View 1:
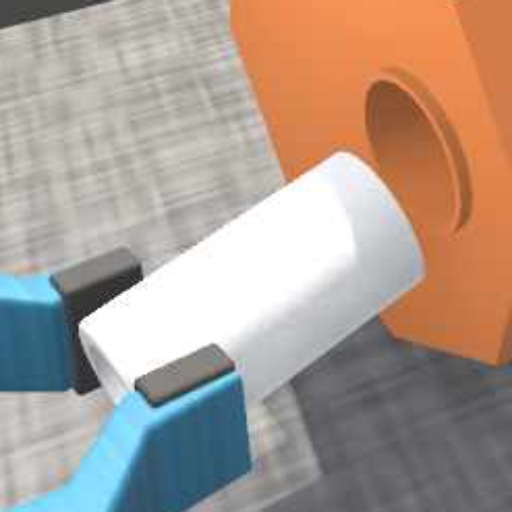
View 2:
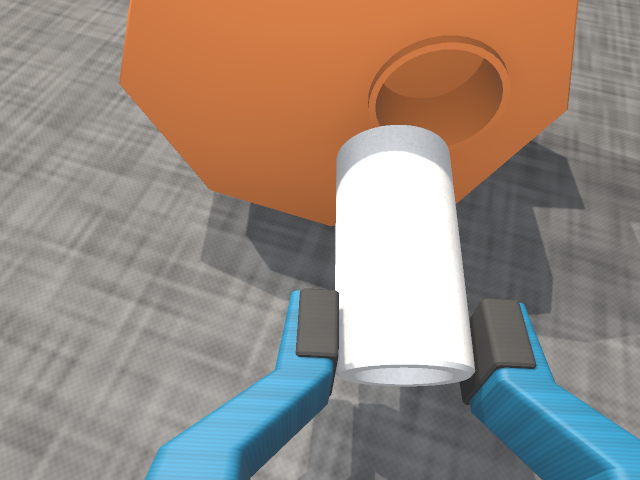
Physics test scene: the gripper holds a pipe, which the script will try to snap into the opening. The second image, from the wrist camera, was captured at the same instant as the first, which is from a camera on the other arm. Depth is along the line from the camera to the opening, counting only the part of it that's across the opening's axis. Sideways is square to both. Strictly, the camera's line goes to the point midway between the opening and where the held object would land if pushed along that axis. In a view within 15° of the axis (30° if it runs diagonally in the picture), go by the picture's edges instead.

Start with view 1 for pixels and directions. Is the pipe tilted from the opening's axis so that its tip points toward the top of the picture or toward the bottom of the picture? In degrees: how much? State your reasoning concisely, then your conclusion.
Tip at (377, 217)
50 mm back along its center line: (163, 366)
If it were straight, that would be at (152, 336)
The difference has a component of 32.3 px toward the bottom of the picture
At about 5.43 px/mm, that's 32.3 / 5.43 = 5.9 mm
Its back end leans asin(5.9 / 50) = 7° that way, so its tip points toward the top of the picture
=> 7 degrees up

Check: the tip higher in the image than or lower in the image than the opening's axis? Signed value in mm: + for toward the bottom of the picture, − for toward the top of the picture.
8.3

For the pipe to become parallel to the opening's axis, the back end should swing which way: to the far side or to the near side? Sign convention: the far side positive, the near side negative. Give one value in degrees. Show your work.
If it were straight, the pipe would be seen about 68° from end-on
It's seen about 72° from end-on
Its back end leans 72 - 68 = 4° to the far side, so its tip points to the near side
=> -4

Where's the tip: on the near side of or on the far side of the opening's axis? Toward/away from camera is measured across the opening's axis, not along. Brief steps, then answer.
View 1: tip at (377, 217), opening at (408, 154)
View 2: tip at (392, 160), opening at (437, 104)
Let g be the gap along the axis, d the offset away from view 1's camera, and s the offset downward in view 1
s ≈ 8.3 mm
In view 1 it looks 11.1 mm out along the axis: 0.91 g + 0.41 d - 0.01 s = 11.1
In view 2 it looks -14.7 mm across the axis (right is positive): -0.96 d + 0.26 s = -14.7
Solving: g = 4.4 mm, d = 17.6 mm
=> Far side

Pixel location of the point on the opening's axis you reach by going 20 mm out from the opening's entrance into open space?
(322, 198)

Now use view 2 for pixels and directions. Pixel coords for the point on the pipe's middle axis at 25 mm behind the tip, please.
(396, 240)

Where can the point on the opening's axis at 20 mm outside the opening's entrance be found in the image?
(447, 161)

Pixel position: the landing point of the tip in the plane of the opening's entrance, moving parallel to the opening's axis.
(391, 149)

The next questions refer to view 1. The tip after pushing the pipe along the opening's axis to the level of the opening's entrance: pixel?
(394, 208)

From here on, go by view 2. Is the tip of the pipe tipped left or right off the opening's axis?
Right

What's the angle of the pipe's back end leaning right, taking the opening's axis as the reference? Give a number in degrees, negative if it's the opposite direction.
-2

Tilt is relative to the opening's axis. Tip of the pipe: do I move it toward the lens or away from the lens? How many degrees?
Away from the lens, 8°

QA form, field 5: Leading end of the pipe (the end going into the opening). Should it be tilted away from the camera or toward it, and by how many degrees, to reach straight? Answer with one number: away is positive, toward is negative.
8°
